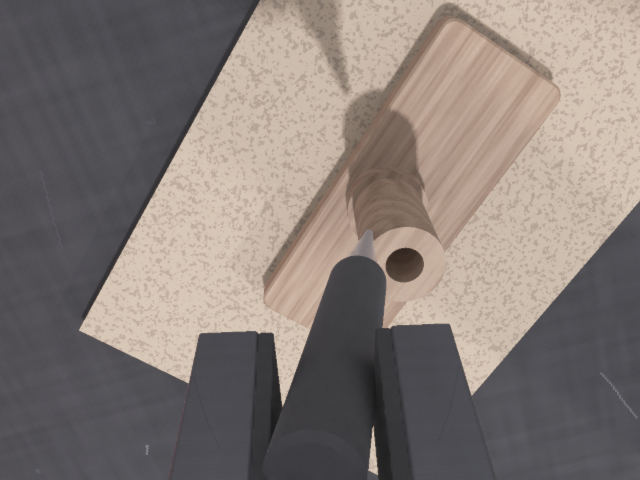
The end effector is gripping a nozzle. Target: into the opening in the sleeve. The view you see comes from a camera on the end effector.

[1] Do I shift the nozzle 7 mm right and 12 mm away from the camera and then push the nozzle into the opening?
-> Not yet. Swing the nozzle's rear end 6° right and 10° away from the camera, pivoting on its tip. Then make that move, and guide it straight in.
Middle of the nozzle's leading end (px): (368, 232)
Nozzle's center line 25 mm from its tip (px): (362, 260)
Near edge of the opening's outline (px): (400, 248)
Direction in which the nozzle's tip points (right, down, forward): [0.14, -0.28, 0.95]
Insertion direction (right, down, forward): [-0.01, -0.41, 0.91]
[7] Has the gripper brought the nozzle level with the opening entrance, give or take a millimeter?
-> Yes
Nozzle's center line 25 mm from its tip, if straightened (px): (377, 274)
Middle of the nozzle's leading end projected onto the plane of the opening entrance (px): (368, 232)
